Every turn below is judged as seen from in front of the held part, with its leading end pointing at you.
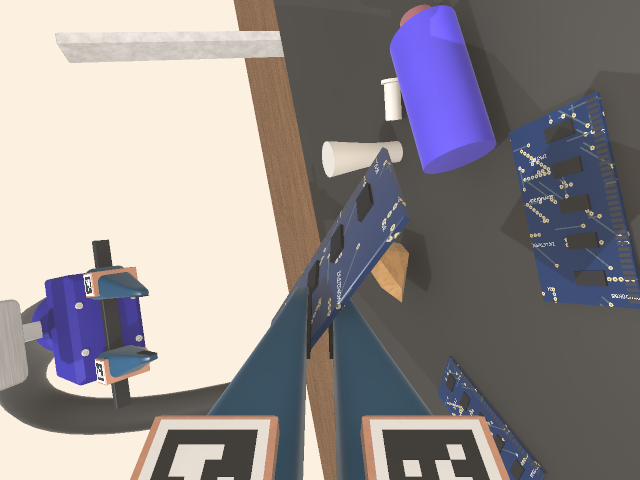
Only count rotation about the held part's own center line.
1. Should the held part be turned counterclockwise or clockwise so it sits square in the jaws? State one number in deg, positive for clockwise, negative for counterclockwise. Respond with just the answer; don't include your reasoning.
+28
